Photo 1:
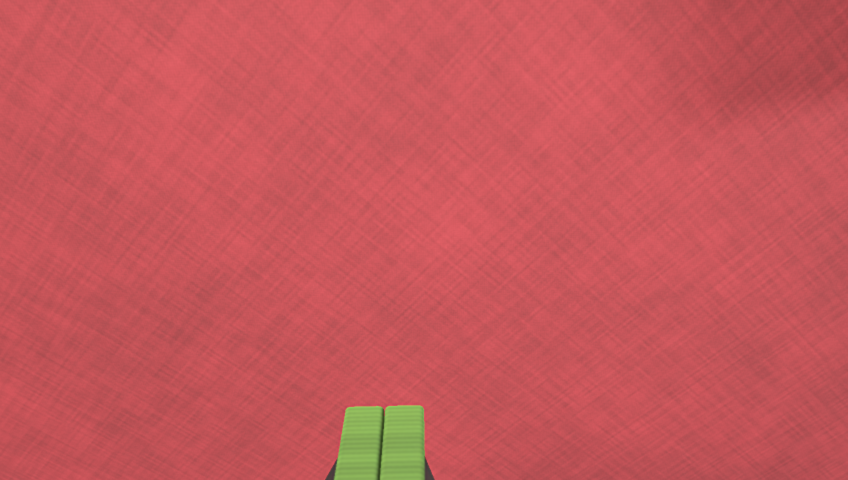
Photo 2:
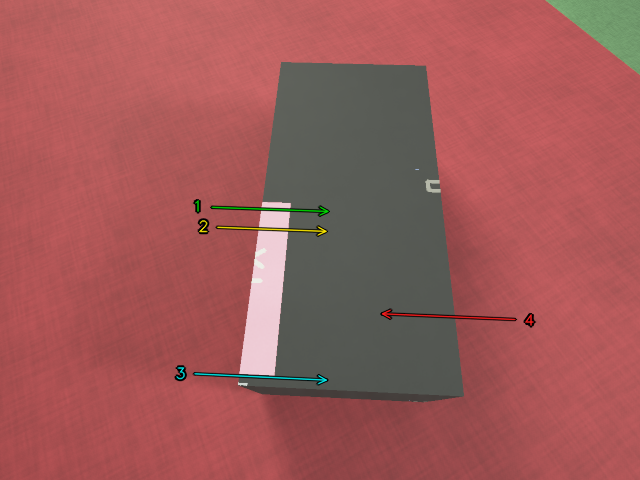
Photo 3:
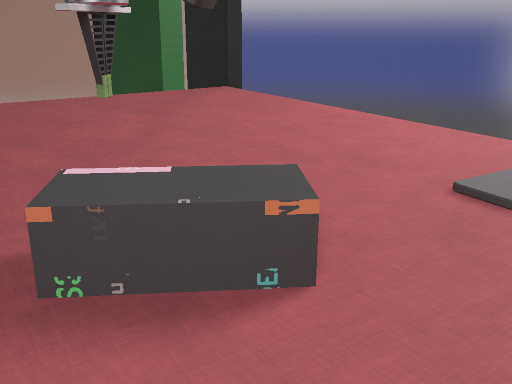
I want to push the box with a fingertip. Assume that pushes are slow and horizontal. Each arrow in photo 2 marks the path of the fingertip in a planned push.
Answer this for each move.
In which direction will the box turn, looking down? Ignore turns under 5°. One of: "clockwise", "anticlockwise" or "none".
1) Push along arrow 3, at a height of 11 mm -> anticlockwise
